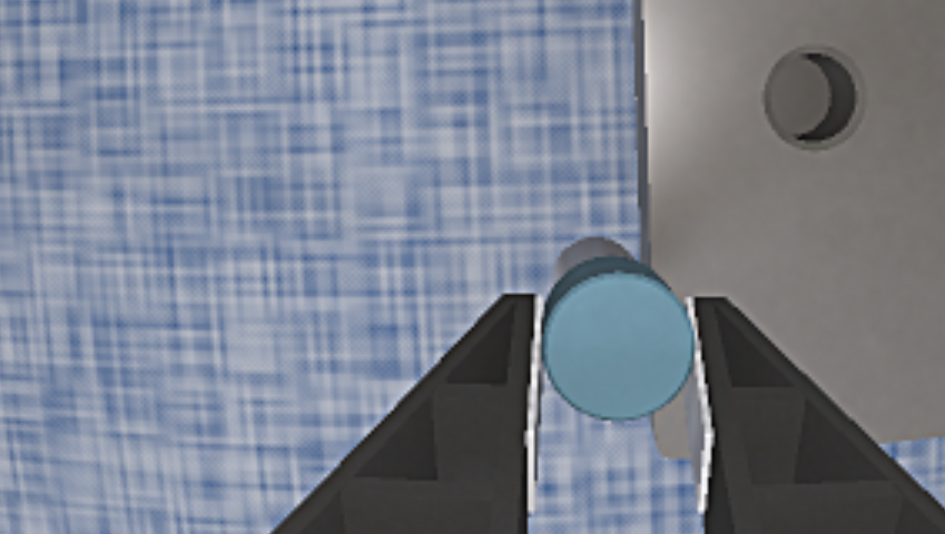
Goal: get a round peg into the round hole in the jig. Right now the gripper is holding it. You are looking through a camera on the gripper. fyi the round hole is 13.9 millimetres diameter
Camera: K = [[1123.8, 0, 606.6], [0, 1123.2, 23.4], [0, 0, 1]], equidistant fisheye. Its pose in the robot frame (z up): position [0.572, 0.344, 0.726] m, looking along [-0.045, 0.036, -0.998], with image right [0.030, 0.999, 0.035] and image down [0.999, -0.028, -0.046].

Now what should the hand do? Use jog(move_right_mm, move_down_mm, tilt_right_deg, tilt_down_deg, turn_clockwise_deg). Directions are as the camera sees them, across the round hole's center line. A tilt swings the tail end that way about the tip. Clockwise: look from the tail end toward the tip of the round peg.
jog(34.3, -28.1, -1, 2, 0)
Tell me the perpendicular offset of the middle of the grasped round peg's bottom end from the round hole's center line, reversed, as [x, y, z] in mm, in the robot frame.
[-27.0, 35.1, 0.0]
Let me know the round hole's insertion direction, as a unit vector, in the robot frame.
[0.00, 0.00, -1.00]
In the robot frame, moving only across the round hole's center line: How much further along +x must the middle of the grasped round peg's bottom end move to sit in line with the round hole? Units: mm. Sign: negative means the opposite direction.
-27.0
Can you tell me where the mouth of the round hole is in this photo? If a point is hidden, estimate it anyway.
[815, 97]
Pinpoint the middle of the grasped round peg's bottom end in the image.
[595, 280]
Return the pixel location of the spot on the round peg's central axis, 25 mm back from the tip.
[604, 306]
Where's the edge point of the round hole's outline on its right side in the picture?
[858, 97]
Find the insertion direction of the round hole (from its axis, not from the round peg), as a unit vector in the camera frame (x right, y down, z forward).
[-0.03, 0.05, 1.00]
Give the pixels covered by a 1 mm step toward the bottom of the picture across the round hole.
6.4
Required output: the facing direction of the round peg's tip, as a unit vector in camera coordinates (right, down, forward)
[-0.06, 0.09, 0.99]
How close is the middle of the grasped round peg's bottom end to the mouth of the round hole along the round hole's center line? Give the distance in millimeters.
Hard to tell when looking along the axis: about 0 to 9 mm. A side view would settle it.
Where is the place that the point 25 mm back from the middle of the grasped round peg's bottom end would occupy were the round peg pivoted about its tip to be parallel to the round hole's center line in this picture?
[600, 313]
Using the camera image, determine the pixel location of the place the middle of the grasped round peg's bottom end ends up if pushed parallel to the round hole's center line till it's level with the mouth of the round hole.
[595, 279]
